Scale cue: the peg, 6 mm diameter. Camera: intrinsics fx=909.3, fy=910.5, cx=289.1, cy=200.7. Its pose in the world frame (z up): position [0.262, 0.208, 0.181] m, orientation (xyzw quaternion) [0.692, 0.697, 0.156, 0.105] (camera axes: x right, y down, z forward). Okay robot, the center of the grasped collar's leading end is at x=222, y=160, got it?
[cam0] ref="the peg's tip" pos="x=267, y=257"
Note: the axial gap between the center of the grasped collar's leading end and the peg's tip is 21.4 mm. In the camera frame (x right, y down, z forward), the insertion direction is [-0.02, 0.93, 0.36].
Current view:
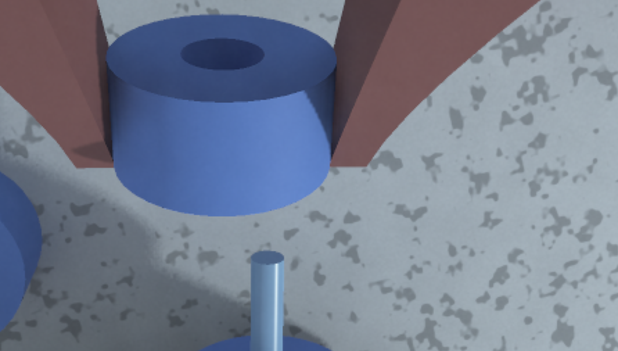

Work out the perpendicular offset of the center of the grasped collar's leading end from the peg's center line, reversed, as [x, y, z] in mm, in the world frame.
[0.0, 7.9, -8.6]
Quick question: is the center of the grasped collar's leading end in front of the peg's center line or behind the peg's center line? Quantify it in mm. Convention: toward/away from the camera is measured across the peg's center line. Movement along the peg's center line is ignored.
In front, 8.8 mm
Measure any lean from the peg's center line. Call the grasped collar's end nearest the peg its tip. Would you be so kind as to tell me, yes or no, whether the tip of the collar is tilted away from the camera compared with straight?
Yes
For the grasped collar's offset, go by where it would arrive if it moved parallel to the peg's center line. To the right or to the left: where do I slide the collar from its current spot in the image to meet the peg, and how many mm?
To the right, 7.7 mm
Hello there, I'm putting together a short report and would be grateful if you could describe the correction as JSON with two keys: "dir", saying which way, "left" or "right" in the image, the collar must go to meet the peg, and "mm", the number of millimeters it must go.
{"dir": "right", "mm": 7.7}
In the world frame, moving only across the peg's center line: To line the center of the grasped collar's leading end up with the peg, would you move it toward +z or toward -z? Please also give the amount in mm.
-z, 8.6 mm
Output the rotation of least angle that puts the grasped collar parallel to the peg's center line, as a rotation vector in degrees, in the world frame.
[0, -10, 0]
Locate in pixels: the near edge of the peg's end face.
x=268, y=264
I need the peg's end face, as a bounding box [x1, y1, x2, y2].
[251, 250, 284, 264]
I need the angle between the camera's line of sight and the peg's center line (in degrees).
65.2 degrees
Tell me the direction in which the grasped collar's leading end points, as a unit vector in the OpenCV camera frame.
[-0.04, 0.85, 0.52]
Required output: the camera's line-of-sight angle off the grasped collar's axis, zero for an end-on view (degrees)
61.3 degrees
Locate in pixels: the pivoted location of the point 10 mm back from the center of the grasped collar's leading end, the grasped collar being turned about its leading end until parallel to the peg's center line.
x=222, y=100
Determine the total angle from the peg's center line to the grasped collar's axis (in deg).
9.9 degrees
